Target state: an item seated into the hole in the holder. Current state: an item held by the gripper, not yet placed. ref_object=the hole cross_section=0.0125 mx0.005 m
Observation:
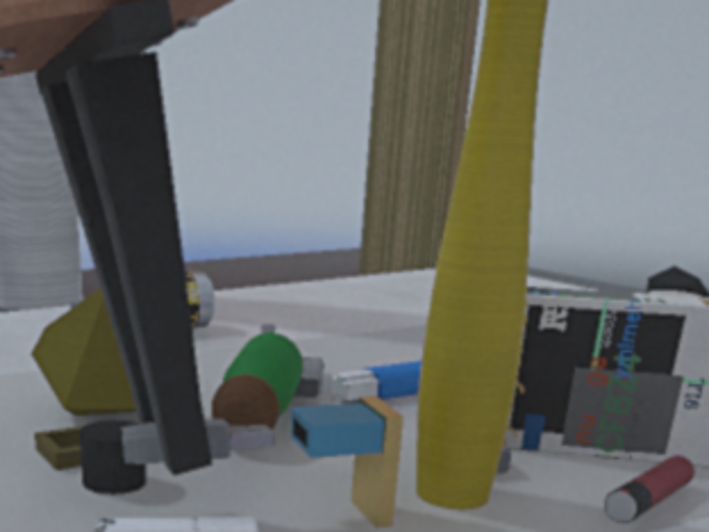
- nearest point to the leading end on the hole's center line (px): [272, 434]
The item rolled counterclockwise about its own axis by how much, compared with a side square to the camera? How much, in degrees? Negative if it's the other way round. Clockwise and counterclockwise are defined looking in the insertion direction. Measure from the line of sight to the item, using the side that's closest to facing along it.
-10
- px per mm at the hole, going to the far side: 1.2
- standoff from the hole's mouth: 8.2 mm
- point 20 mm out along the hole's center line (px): [230, 437]
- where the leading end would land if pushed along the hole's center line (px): [297, 433]
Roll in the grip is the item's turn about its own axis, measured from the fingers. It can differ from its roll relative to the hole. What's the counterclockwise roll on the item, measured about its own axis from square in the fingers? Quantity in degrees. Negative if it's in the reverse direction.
6
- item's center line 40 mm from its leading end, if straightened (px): [126, 446]
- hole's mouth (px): [300, 432]
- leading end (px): [269, 435]
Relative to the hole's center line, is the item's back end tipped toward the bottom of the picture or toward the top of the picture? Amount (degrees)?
up, 1°
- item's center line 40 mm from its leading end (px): [124, 444]
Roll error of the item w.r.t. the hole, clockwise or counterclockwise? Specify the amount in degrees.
counterclockwise, 11°
